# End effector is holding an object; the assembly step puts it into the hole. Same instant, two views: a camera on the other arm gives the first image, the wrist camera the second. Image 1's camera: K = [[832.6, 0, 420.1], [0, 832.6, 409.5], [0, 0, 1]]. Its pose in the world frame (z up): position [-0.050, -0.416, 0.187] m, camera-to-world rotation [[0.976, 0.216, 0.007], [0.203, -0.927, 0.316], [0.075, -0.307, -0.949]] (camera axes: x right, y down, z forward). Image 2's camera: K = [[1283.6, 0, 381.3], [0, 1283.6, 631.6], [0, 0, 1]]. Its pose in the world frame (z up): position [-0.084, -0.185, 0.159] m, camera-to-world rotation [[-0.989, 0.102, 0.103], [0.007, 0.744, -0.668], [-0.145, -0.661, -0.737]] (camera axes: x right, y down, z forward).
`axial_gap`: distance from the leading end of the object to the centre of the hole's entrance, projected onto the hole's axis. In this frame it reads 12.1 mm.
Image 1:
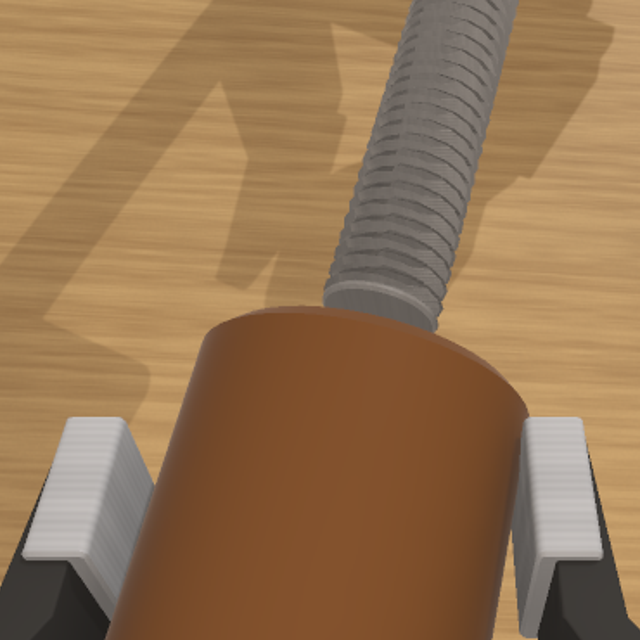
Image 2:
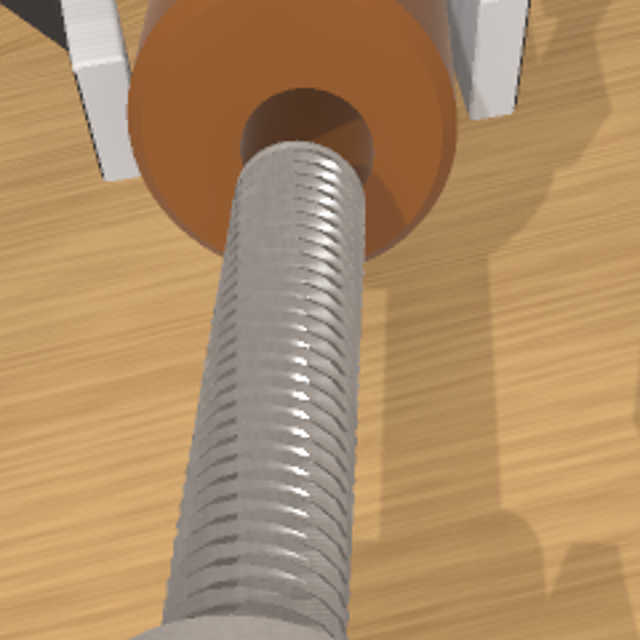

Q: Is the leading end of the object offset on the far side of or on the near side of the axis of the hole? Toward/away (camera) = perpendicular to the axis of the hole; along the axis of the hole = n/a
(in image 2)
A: far side

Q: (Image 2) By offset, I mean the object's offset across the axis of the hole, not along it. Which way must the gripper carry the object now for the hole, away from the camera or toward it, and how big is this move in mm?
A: Toward the camera, 1 mm.

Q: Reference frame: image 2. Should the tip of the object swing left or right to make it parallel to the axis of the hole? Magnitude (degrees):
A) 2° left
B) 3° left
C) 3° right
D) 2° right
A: A

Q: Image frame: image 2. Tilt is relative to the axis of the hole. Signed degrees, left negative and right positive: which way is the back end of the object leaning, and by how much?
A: -2°

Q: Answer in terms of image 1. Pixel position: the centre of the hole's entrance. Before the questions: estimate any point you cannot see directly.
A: (356, 382)

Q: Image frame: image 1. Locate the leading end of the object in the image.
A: (378, 317)

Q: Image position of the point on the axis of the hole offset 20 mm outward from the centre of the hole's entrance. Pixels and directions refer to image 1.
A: (383, 272)

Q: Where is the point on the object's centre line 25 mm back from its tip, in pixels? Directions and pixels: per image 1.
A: (413, 190)

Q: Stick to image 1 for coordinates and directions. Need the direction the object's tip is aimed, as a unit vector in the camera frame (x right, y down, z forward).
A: [-0.23, 0.92, -0.33]

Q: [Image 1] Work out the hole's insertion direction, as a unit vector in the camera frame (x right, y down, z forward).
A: [-0.20, 0.92, -0.34]

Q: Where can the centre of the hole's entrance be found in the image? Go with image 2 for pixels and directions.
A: (307, 152)

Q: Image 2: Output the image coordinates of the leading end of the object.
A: (300, 199)

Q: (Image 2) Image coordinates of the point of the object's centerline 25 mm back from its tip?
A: (289, 298)

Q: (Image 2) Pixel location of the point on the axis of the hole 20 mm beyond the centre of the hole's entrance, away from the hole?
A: (303, 225)

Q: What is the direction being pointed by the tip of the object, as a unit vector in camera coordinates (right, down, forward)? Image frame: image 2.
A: [0.01, -0.76, 0.65]

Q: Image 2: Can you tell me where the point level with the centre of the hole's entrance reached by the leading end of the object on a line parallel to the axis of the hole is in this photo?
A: (302, 157)

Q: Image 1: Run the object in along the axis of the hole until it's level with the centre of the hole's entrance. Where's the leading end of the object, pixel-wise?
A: (361, 384)

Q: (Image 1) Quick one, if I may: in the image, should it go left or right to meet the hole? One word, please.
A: left
